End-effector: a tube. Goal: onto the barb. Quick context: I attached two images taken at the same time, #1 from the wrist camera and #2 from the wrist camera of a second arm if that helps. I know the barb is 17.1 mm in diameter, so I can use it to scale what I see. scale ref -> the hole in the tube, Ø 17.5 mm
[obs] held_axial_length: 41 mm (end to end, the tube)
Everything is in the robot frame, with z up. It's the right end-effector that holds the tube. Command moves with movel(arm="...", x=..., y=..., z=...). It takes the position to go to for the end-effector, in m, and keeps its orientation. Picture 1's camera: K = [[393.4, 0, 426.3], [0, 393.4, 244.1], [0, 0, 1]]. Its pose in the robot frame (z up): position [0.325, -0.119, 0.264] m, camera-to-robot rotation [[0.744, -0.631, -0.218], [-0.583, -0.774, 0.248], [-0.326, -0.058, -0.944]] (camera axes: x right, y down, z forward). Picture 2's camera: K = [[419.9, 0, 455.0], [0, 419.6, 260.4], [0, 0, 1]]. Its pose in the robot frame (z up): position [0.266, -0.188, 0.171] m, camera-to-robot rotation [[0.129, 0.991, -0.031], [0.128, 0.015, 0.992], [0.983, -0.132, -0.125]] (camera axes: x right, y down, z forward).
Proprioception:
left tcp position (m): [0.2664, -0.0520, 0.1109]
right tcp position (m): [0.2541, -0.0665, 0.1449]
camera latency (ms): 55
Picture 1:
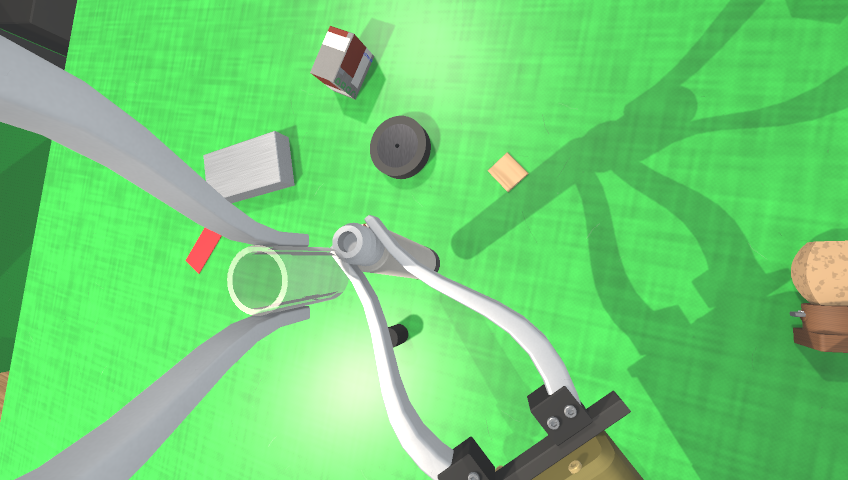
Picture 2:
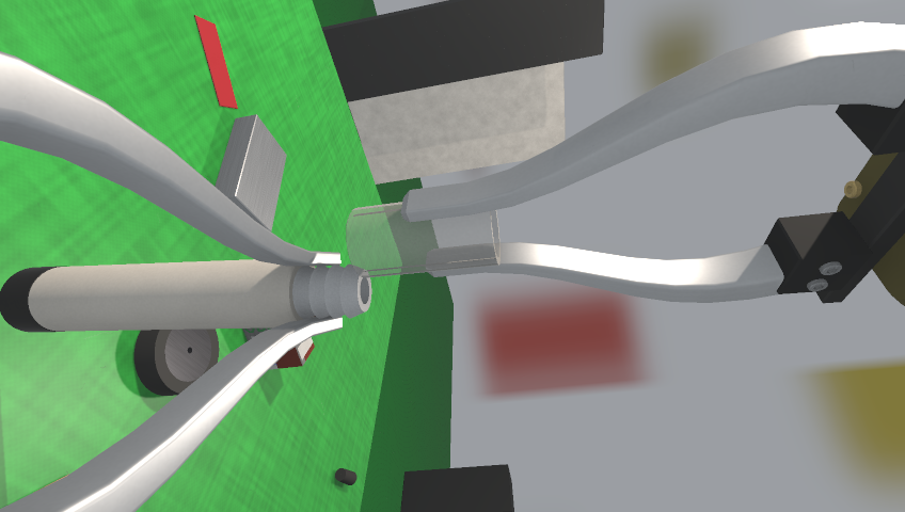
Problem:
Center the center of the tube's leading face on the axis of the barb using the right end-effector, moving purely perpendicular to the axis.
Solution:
movel(arm="right", x=0.2687, y=-0.0614, z=0.1435)
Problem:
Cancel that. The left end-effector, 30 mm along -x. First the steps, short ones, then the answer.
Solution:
Now at [0.2664, -0.0520, 0.1109]
Move by [-0.0300, 0.0000, 0.0000]
x: 0.2664 - 0.0300 = 0.2364
y: -0.0520 + 0.0000 = -0.0520
z: 0.1109 + 0.0000 = 0.1109
=> movel(arm="left", x=0.2364, y=-0.0520, z=0.1109)
